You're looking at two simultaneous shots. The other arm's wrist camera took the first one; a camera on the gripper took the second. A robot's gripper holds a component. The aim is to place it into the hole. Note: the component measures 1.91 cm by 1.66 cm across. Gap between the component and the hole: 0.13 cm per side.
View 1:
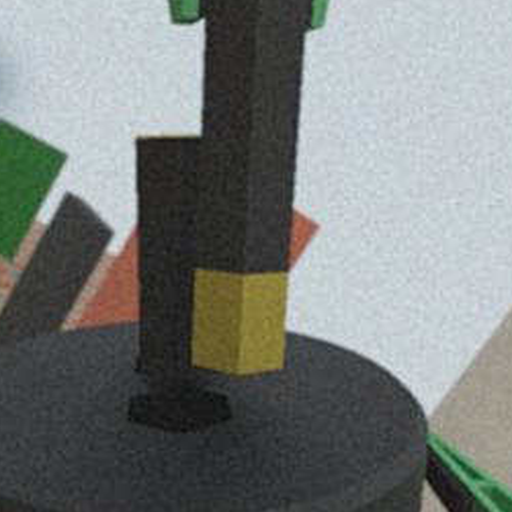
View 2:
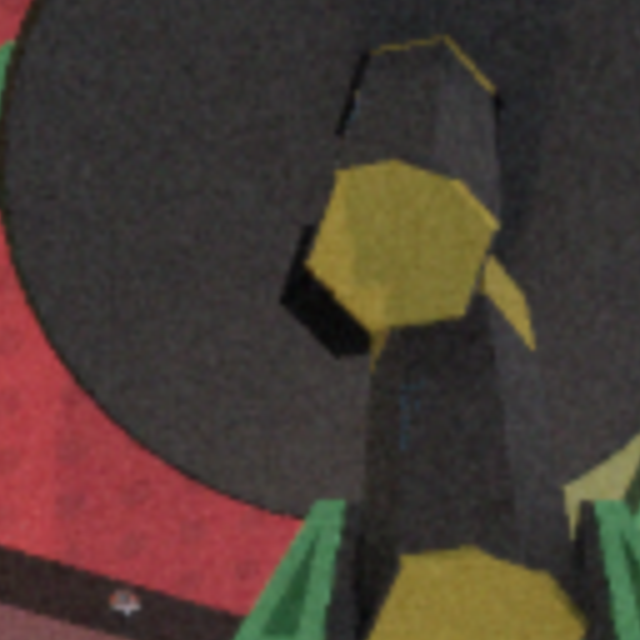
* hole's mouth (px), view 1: [179, 407]
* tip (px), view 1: [236, 360]
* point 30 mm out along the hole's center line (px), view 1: [178, 249]
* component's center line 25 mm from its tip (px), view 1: [242, 229]
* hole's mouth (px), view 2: [360, 286]
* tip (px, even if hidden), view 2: [449, 305]
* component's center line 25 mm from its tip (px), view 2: [454, 387]
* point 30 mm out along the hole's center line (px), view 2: [341, 381]
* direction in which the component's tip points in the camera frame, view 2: [-0.05, -0.28, 0.96]
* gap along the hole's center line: 8 mm
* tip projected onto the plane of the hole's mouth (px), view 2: [449, 283]
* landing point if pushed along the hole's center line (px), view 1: [235, 397]
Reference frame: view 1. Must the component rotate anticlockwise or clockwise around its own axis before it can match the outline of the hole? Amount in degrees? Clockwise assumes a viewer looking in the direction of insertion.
4° anticlockwise
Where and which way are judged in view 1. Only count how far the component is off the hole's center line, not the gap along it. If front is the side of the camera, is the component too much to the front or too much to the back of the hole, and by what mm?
Too much to the back, 5 mm.
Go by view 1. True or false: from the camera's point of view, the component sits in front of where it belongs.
False
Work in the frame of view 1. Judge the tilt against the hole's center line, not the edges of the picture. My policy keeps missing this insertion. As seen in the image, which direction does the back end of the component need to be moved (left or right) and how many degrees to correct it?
Left, 2 degrees
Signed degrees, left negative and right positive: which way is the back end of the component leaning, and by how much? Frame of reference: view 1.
+2°
